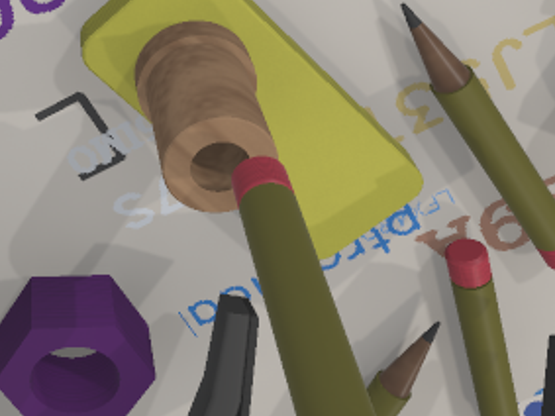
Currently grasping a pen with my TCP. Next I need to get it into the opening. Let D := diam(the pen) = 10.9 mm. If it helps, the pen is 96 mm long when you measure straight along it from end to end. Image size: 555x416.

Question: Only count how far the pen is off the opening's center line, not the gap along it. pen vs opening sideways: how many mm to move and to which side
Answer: 6.6 mm, left
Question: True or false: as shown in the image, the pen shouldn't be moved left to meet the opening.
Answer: False
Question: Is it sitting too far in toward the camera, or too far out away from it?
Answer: Too far in toward the camera
